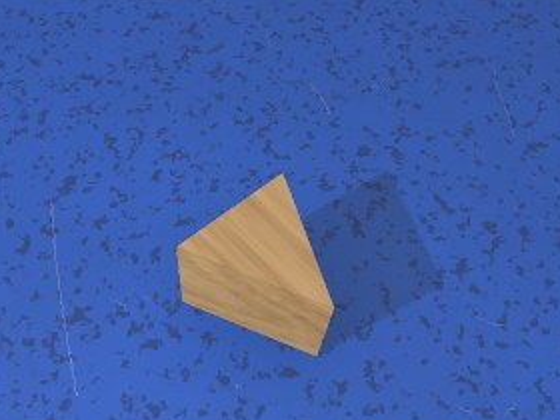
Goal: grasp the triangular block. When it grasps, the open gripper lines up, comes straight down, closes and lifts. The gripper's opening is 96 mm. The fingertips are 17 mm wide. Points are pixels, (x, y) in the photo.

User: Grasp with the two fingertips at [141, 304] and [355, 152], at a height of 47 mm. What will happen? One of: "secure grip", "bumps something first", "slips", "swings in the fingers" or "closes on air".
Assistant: closes on air
